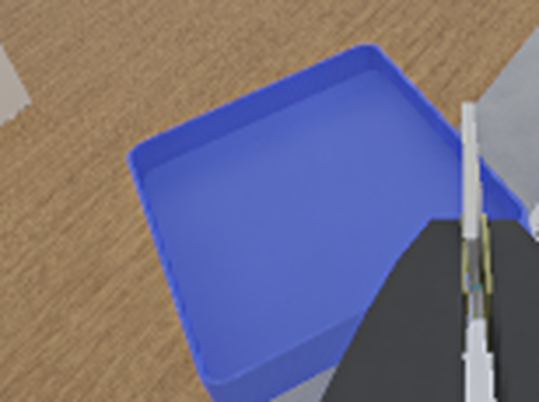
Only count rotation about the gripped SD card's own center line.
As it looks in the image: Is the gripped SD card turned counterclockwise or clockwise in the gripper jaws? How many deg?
Counterclockwise, 5°
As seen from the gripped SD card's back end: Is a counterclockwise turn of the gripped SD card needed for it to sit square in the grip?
No
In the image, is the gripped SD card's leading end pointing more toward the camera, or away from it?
Away
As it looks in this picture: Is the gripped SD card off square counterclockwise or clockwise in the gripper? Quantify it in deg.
Counterclockwise, 5°
